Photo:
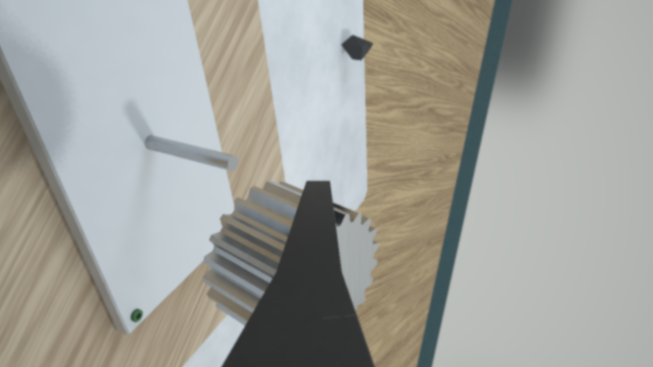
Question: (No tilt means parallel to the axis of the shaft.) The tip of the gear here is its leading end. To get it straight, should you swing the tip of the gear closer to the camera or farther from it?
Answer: closer
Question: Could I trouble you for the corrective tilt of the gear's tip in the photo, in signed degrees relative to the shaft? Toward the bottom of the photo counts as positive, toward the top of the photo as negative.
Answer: +7°
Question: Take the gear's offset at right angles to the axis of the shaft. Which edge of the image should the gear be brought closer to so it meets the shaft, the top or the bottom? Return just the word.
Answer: top
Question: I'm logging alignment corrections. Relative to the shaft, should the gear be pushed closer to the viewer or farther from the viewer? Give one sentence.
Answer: It should be pushed farther from the viewer.
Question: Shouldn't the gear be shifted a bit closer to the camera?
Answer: No
